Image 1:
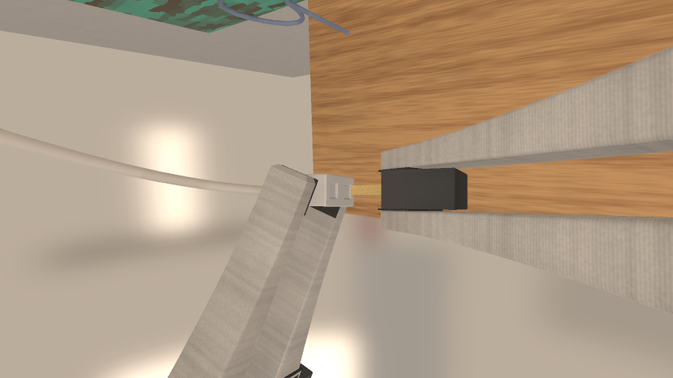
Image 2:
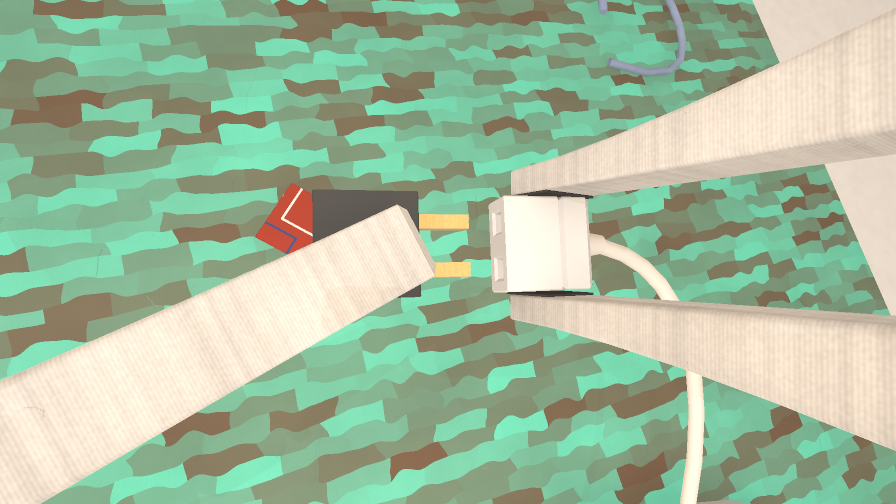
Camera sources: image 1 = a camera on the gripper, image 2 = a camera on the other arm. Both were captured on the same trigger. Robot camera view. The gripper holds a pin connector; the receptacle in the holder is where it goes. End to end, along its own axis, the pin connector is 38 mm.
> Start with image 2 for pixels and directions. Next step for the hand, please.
It's lined up and straight, so push it straight in.
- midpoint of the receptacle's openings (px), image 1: (341, 191)
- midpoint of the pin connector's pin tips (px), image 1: (359, 191)
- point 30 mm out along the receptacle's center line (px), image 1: (415, 190)
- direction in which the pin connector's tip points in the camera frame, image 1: [-0.88, 0.01, 0.47]
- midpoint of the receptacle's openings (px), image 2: (497, 245)
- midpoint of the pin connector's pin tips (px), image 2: (467, 245)
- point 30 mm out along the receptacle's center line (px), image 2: (381, 246)
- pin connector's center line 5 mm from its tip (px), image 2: (448, 246)
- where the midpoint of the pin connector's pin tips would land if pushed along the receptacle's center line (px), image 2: (497, 245)
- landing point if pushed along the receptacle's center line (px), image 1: (341, 191)
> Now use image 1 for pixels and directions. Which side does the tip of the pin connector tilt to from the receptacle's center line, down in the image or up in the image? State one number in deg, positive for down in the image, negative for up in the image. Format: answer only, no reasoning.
0
